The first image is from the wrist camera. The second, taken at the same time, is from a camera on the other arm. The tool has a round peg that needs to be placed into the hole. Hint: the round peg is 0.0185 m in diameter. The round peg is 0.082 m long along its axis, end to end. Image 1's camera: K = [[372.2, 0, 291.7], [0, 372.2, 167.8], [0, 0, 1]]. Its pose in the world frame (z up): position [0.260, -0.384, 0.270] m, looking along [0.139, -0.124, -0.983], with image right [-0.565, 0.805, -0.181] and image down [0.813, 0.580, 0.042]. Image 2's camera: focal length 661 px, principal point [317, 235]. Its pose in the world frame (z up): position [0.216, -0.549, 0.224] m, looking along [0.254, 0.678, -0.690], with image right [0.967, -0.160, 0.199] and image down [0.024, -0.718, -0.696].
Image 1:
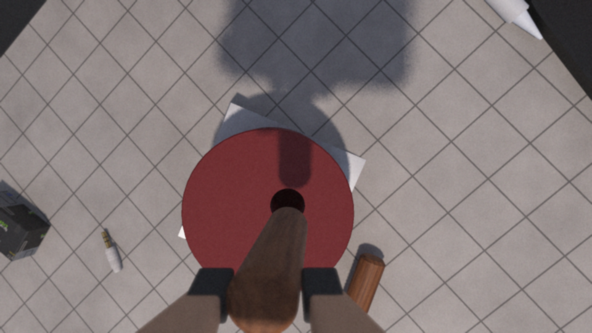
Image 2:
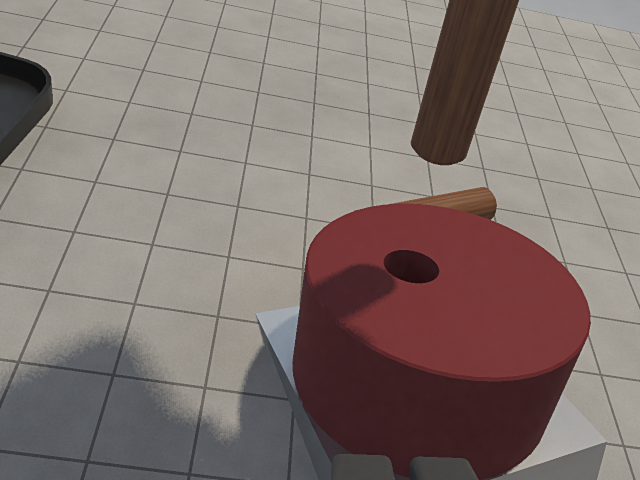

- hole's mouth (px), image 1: [287, 205]
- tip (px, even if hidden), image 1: [288, 225]
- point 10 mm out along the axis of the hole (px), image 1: [287, 209]
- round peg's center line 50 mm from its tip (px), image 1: [275, 261]
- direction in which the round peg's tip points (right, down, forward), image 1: [0.07, -0.08, 0.99]
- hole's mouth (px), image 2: [411, 266]
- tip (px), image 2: [437, 153]
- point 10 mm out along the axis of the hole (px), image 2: [416, 243]
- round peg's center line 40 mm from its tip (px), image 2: [473, 34]
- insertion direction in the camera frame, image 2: [-0.12, 0.83, 0.54]
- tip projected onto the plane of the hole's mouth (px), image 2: [409, 267]
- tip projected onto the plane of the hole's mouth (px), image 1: [287, 203]
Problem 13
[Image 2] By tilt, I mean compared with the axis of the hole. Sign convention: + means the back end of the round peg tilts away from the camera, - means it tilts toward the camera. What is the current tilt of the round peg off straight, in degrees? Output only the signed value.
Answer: -4.7
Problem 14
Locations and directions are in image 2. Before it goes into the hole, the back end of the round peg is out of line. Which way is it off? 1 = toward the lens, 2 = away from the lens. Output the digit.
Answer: 1
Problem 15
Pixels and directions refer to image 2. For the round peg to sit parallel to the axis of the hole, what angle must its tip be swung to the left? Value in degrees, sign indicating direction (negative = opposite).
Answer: -3.0
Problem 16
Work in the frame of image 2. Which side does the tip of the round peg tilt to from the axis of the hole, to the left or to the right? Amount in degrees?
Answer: left, 3.0°
